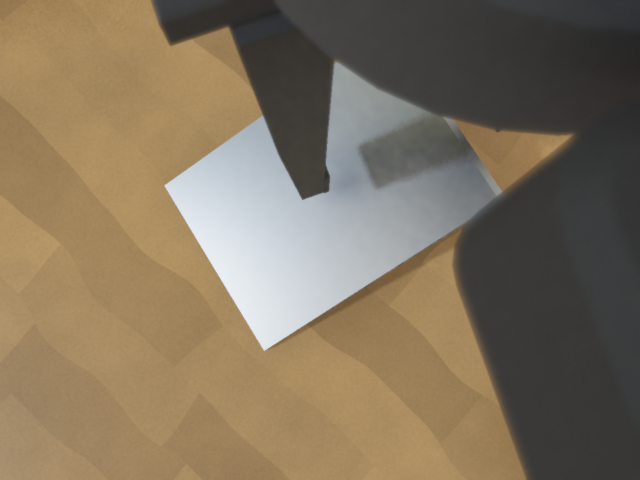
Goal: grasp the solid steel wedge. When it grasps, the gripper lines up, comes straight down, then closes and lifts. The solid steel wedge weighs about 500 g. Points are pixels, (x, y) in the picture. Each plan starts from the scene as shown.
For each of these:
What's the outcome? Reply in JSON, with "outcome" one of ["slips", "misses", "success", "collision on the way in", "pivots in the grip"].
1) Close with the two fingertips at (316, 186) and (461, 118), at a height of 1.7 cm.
{"outcome": "slips"}
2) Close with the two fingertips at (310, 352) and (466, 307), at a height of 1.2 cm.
{"outcome": "misses"}
